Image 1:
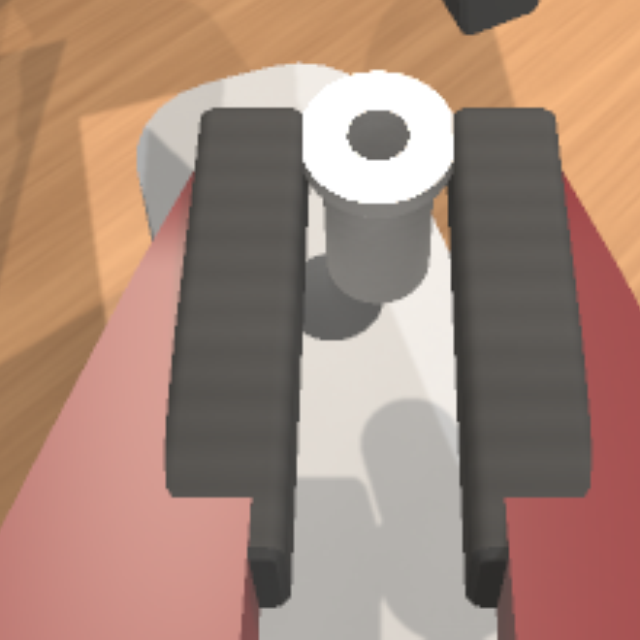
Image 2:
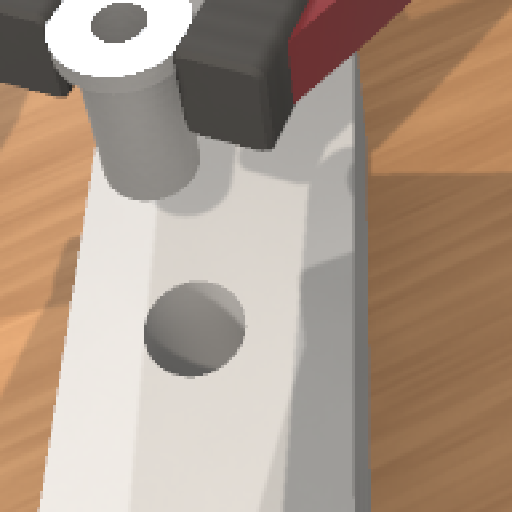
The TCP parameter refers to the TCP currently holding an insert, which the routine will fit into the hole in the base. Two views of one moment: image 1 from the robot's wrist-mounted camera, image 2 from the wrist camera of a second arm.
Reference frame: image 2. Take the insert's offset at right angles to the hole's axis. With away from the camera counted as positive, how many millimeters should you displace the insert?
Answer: -8.2 mm

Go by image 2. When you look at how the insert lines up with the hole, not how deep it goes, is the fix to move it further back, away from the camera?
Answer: No

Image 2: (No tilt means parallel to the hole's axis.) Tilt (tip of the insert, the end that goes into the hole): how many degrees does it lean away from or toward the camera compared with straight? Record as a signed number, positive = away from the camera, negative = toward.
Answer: -4°

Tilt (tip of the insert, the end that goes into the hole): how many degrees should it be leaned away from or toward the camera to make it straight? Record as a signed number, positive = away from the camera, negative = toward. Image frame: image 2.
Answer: 4°

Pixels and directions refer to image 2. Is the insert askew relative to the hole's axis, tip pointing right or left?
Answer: Left

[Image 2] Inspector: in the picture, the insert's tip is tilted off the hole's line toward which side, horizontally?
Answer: Left
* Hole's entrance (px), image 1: (333, 295)
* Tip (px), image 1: (378, 256)
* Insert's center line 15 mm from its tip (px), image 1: (378, 156)
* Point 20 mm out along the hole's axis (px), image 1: (327, 165)
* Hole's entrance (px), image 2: (194, 327)
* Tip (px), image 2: (152, 161)
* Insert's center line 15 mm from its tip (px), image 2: (124, 46)
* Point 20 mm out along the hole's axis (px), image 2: (156, 218)
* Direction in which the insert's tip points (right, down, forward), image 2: [0.09, 0.71, 0.70]
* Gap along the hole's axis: 16.6 mm
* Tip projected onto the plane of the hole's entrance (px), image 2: (182, 254)
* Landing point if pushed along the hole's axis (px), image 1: (378, 359)

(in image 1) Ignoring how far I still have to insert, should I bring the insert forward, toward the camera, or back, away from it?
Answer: I should bring it back.

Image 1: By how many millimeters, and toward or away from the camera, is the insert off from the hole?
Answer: 7.1 mm toward the camera.
